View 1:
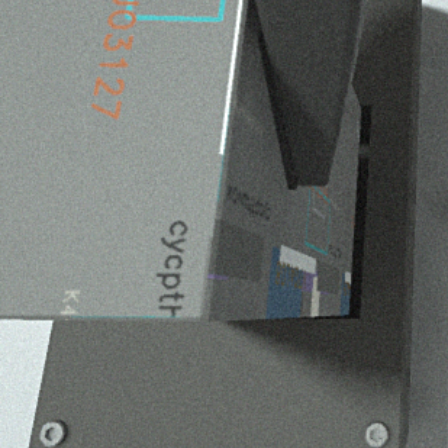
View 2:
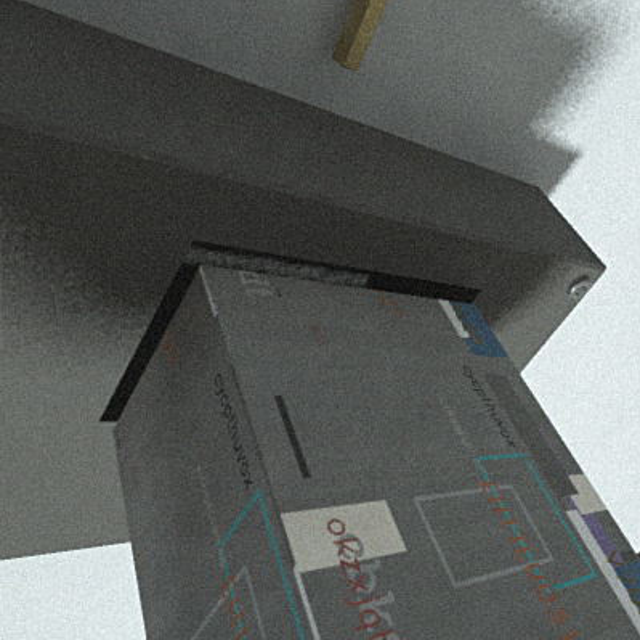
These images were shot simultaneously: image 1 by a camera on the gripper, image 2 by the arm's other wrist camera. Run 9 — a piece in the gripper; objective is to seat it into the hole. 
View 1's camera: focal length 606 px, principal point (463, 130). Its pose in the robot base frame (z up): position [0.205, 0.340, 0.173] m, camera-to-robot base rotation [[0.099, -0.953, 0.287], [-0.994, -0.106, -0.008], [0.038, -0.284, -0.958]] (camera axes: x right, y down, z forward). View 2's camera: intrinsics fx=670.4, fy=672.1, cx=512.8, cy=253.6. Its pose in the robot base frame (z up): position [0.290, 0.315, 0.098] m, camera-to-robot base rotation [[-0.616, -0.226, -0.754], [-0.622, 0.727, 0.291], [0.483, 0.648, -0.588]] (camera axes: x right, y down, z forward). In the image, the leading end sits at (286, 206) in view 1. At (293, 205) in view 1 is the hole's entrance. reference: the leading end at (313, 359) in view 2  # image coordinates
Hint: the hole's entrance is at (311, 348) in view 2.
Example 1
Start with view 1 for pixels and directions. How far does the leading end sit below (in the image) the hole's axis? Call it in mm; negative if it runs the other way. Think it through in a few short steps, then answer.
Leading end at (286, 206), hole at (293, 205)
Gap along the axis ≈ 1.3 mm
Pushed straight in, it lands at (288, 206)
Its miss has a component of 1.4 px toward the bottom of the picture
Scale that way ≈ 4.22 px/mm
Offset = 1.4 / 4.22 = 0.3 mm
=> 0.3
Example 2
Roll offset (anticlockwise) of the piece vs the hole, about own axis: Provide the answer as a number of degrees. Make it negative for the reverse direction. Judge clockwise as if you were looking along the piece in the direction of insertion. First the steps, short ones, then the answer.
Across its leading end, its midline runs from (277, 312) to (295, 109)
Matched to the hole, that would run from (277, 312) to (295, 109)
So it's rolled about 0°
=> 0
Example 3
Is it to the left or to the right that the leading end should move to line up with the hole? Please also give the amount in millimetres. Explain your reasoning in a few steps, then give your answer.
Leading end at (286, 206), hole at (293, 205)
Gap along the axis ≈ 1.3 mm
Pushed straight in, it lands at (288, 206)
Its miss has a component of 4.7 px to the left
Scale that way ≈ 4.27 px/mm
Offset = 4.7 / 4.27 = 1.1 mm
=> 1.1 mm right
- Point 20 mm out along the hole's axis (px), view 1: (270, 189)
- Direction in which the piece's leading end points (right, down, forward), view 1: [-0.04, 0.28, 0.96]
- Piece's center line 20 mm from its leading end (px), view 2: (356, 462)
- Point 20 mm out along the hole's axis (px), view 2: (354, 450)
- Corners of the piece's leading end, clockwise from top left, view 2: (202, 265), (471, 304), (385, 420), (116, 426)
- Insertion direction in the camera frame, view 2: [-0.48, -0.65, 0.59]
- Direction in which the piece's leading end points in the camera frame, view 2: [-0.48, -0.65, 0.59]
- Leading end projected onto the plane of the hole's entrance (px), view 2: (310, 353)
